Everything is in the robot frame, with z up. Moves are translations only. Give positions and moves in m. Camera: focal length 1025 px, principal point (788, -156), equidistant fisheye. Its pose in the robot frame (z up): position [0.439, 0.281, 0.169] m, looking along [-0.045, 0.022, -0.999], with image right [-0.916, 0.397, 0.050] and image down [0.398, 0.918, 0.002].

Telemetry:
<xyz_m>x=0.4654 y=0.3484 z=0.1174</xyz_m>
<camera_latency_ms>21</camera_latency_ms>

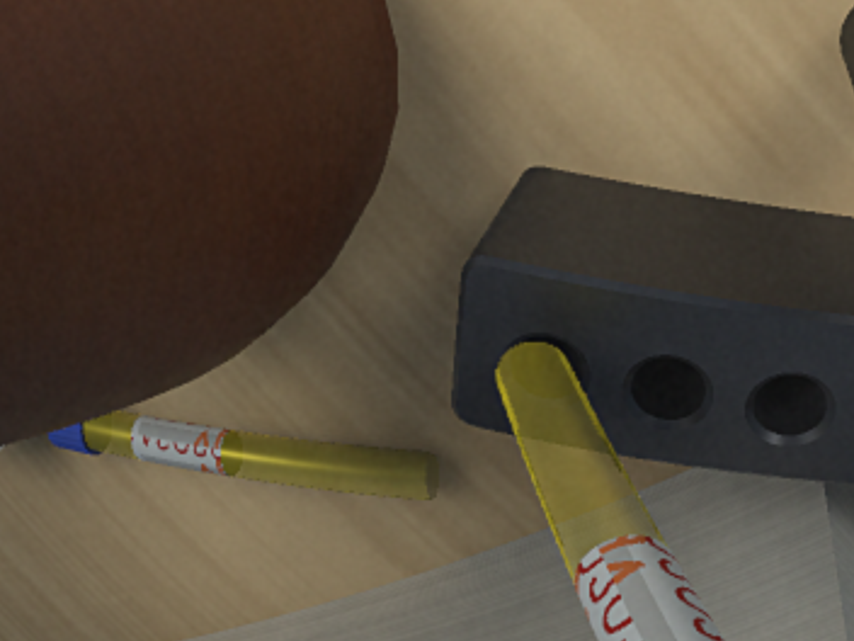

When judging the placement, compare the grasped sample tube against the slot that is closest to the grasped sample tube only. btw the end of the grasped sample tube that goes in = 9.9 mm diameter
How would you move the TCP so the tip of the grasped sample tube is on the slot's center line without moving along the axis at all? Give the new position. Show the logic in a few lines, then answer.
Now at x=0.4654 y=0.3484 z=0.1174
Move by x=0.0016 y=0.0041 z=0.0000
x: 0.4654 + 0.0016 = 0.4670
y: 0.3484 + 0.0041 = 0.3525
z: 0.1174 + 0.0000 = 0.1174
Answer: x=0.4670 y=0.3525 z=0.1174
